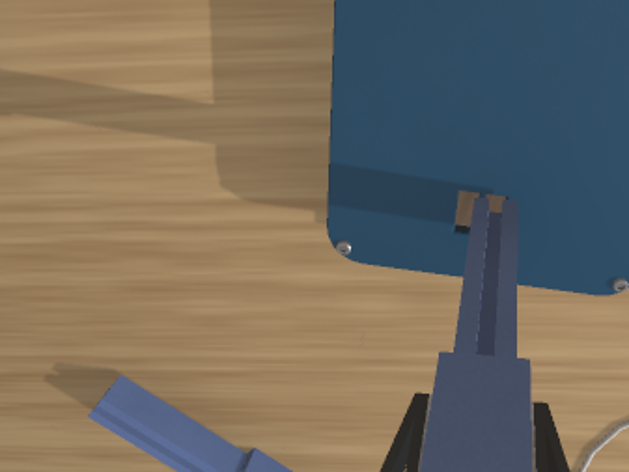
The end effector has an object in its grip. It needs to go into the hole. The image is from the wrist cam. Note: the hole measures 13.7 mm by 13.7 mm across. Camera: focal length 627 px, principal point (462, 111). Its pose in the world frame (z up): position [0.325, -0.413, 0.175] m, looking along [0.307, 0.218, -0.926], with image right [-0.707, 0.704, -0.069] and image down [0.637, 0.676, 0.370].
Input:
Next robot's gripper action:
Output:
Roll the object 5° clockwise, as seen from its back end. Move the object 4.3 mm to the left and 1.8 mm away from the viewer. Then guide it straight in.
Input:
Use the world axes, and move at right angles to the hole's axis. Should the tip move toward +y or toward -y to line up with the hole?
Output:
-y
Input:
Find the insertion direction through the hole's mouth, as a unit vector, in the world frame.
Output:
[0.00, 0.00, -1.00]
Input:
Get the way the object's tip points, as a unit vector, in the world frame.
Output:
[-0.02, 0.00, -1.00]
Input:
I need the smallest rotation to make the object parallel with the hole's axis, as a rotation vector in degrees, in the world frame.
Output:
[0, -1, 0]
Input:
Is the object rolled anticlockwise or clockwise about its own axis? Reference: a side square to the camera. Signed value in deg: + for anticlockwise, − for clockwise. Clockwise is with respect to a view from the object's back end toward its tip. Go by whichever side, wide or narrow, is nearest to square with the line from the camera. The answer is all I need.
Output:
+1
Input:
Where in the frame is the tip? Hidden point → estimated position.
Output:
(495, 217)
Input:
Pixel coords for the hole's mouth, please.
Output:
(480, 215)
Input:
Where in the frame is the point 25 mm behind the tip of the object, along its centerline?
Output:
(491, 273)
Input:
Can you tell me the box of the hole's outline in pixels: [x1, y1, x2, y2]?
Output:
[453, 191, 507, 238]
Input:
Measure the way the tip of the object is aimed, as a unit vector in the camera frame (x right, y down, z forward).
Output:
[0.09, -0.39, 0.92]
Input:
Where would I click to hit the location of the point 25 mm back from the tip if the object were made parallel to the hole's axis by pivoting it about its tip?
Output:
(492, 272)
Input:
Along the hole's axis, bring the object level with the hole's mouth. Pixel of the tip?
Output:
(495, 210)
